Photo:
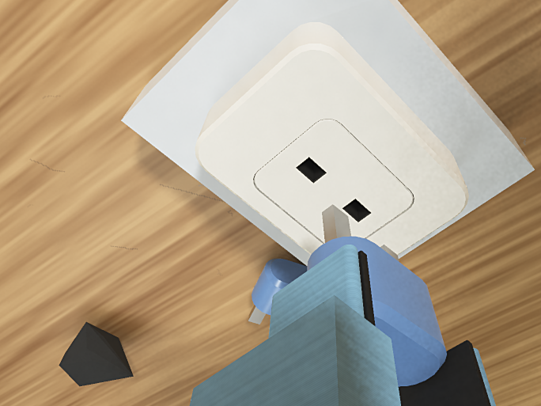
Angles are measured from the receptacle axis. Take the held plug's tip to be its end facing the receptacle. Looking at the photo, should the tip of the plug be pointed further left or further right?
It should be pointed further right.
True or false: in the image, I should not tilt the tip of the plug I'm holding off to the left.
True
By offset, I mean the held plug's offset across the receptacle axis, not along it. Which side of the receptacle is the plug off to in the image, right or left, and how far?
Right, 6.9 mm
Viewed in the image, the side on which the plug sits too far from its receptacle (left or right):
Right
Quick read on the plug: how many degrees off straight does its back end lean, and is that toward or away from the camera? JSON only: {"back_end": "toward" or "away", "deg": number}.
{"back_end": "away", "deg": 5}
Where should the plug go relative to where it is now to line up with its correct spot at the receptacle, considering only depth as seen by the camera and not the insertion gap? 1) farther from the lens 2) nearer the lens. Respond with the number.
1
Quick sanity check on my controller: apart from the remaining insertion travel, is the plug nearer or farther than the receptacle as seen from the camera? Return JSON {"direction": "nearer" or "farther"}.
{"direction": "nearer"}
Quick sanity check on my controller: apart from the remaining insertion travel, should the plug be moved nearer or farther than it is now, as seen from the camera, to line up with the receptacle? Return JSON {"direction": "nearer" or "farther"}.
{"direction": "farther"}
